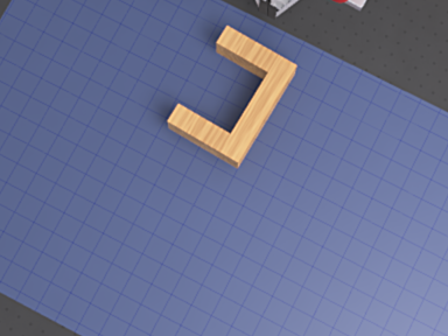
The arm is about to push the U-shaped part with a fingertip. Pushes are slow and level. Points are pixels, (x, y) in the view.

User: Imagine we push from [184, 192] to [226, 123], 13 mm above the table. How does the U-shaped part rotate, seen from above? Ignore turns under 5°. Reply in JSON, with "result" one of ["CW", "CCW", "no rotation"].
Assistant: {"result": "no rotation"}
